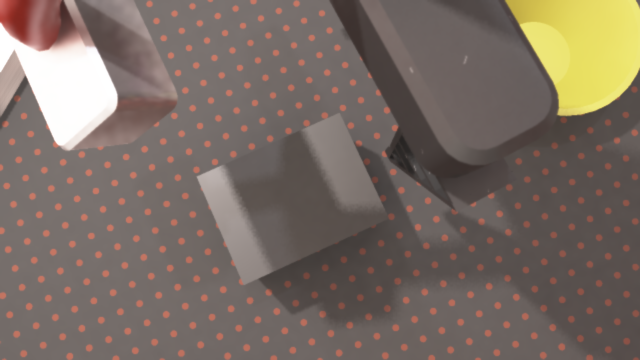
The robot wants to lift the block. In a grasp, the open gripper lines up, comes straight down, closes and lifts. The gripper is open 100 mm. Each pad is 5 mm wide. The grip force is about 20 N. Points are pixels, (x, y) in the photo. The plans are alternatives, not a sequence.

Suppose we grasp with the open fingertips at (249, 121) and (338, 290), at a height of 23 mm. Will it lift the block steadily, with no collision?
Yes.

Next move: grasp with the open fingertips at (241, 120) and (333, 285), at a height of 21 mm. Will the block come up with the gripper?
Yes.

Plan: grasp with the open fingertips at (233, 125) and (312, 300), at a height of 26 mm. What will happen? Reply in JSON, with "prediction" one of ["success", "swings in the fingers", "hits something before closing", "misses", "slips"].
{"prediction": "success"}

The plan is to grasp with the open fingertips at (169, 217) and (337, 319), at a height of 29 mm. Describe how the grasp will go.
It slips out as the fingers close.

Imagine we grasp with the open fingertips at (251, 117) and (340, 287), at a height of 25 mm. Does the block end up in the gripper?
Yes

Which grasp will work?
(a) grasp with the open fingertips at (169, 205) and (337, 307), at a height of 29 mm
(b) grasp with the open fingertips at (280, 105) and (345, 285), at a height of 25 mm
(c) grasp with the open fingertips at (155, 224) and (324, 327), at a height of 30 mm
(b)

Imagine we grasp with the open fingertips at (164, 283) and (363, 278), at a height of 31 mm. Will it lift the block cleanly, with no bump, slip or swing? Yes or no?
No

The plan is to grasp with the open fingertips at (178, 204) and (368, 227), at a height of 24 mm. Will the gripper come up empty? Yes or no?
Yes

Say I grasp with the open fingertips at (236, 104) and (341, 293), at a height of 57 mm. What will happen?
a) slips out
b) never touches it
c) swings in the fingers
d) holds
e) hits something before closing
b

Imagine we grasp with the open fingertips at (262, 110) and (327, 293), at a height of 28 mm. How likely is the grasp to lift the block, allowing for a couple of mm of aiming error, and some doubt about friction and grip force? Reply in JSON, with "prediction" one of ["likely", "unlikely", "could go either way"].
{"prediction": "likely"}
